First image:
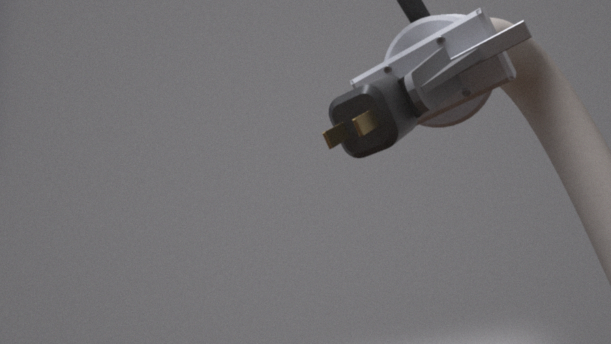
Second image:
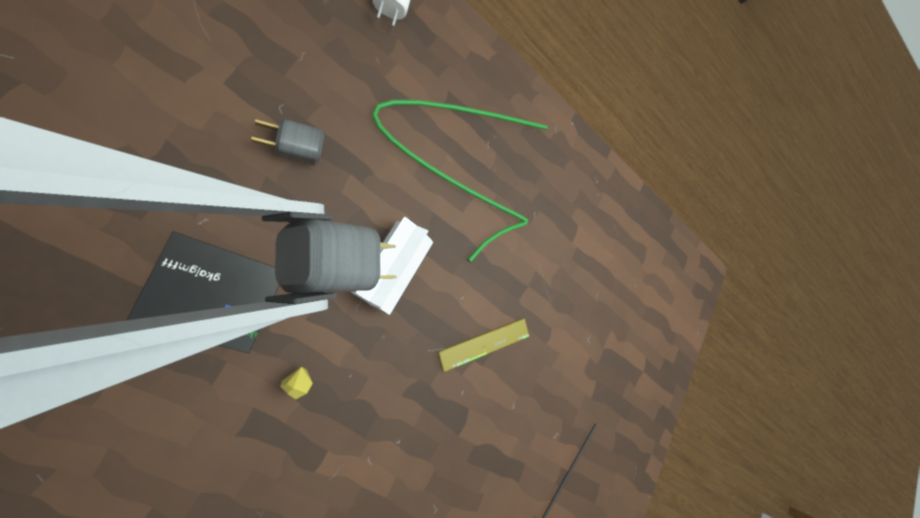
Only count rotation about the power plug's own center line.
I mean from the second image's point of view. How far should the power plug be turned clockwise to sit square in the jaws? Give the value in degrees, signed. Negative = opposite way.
3
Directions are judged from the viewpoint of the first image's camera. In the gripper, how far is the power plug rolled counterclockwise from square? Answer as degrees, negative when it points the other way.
-3
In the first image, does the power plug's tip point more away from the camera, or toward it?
Toward
